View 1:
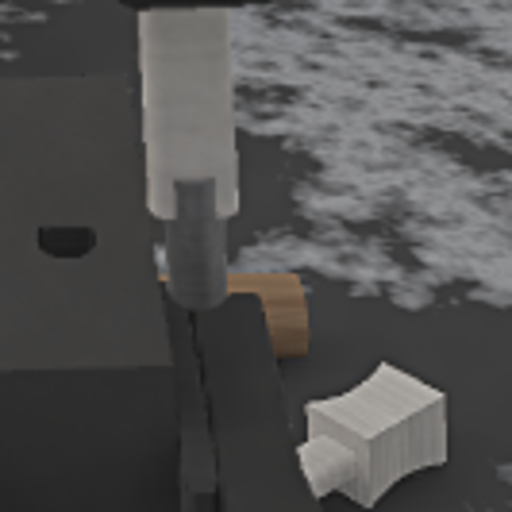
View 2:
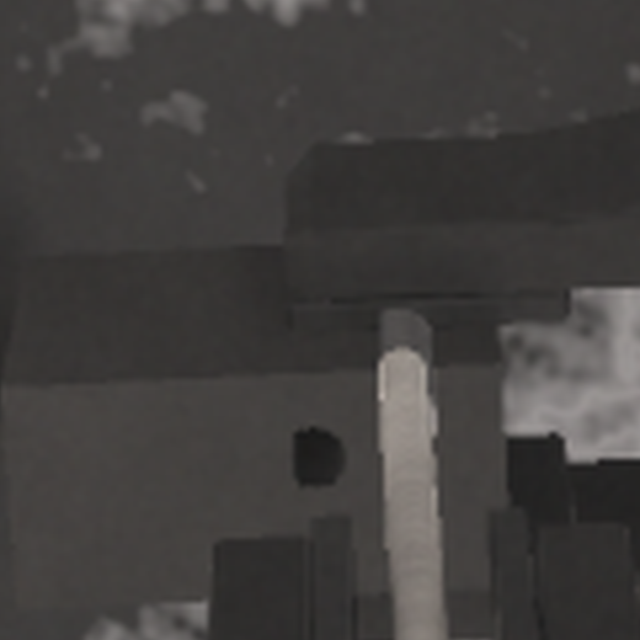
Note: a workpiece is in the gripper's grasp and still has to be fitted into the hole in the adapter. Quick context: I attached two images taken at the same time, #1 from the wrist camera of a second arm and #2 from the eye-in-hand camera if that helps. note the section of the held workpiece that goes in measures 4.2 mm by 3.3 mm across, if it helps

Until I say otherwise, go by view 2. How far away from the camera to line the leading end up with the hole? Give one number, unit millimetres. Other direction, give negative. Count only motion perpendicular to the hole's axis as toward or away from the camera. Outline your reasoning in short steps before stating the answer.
View 2: leading end at [399, 335], hole at [312, 458]
View 1: leading end at [197, 290], hole at [66, 237]
Let g be the gap along the axis, d the offset away from view 2's camera, and s the offset to the right in view 2
s ≈ 6.0 mm
In view 2 it looks -7.5 mm out along the axis: 0.57 g + 0.82 d - 0.02 s = -7.5
In view 1 it looks -3.4 mm out along the axis: 0.82 g + 0.01 d - 0.58 s = -3.4
Solving: g = 0.2 mm, d = -9.1 mm
Answer: 9.1
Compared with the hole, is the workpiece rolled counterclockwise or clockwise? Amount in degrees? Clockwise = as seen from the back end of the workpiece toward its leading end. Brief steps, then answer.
Across its leading end, its midline runs from [375, 336] to [423, 334]
Matched to the hole, that would run from [375, 336] to [423, 334]
So it's rolled about 0°
Answer: 0°
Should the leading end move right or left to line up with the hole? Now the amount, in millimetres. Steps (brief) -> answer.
Leading end at [399, 335], hole at [312, 458]
Gap along the axis ≈ 0.2 mm
Pushed straight in, it lands at [399, 333]
Its miss has a component of 89.0 px right
Scale that way ≈ 14.79 px/mm
Offset = 89.0 / 14.79 = 6.0 mm
Answer: Left, 6.0 mm
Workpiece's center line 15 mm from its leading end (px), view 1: [187, 89]
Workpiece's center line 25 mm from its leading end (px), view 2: [417, 591]
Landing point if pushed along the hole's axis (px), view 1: [197, 292]
